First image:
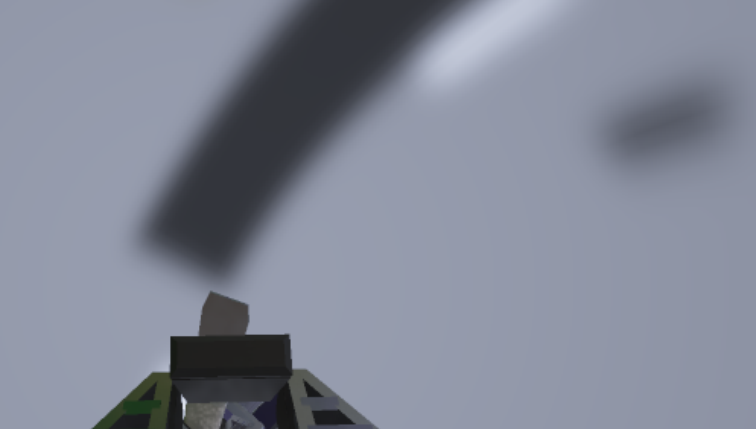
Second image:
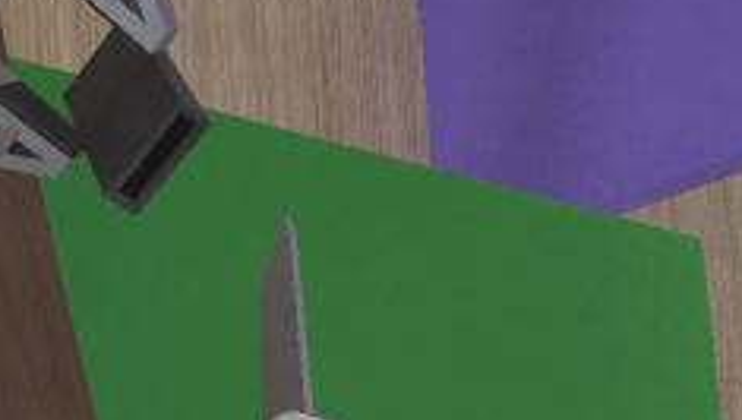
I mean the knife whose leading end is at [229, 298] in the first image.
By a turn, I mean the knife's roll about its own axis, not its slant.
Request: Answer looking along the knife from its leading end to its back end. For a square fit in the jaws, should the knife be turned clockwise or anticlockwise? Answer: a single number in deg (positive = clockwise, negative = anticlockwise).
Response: 23
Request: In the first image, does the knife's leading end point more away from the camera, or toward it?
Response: Toward
